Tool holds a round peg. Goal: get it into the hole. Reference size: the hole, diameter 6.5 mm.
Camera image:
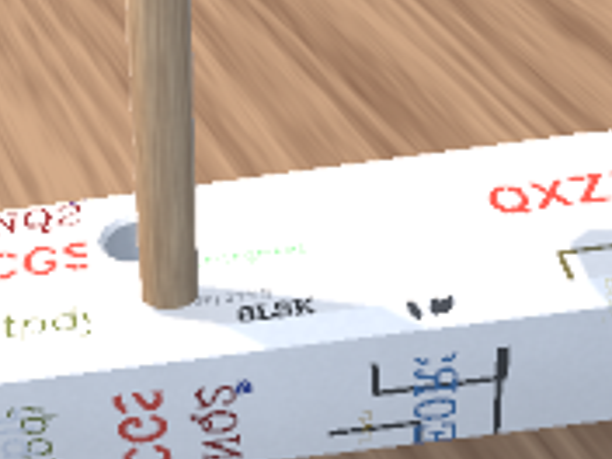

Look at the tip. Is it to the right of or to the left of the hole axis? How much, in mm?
Right, 2.0 mm
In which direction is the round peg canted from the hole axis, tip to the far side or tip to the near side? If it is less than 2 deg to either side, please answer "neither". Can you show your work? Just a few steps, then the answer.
If it were straight, the round peg would be seen about 52° from end-on
It's seen about 59° from end-on
Its back end leans 59 - 52 = 7° to the far side, so its tip points to the near side
=> Near side
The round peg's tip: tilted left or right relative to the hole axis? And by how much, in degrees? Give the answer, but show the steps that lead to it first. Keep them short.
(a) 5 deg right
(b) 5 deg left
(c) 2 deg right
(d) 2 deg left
Tip at x=169, y=294
20 mm back along its center line: x=161, y=80
If it were straight, that would be at x=143, y=96
The difference has a component of 20.4 px right
At about 12.63 px/mm, that's 20.4 / 12.63 = 1.6 mm
Its back end leans asin(1.6 / 20) = 5° that way, so its tip points left
=> b
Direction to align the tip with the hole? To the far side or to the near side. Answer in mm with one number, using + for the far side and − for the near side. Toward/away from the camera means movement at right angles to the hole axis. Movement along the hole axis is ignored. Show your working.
Tip at x=169, y=294, hole at x=138, y=237
Gap along the axis ≈ 0.5 mm
Pushed straight in, it lands at x=170, y=298
Its miss has a component of 65.6 px to the near side
Scale that way ≈ 6.73 px/mm
Offset = 65.6 / 6.73 = 9.7 mm
=> 9.7
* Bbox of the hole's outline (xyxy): [104, 216, 173, 258]
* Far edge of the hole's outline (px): x=136, y=216
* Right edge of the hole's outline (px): x=173, y=232
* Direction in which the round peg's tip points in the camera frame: [0.06, 0.83, 0.55]
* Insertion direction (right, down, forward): [0.14, 0.75, 0.64]
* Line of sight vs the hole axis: 54 deg
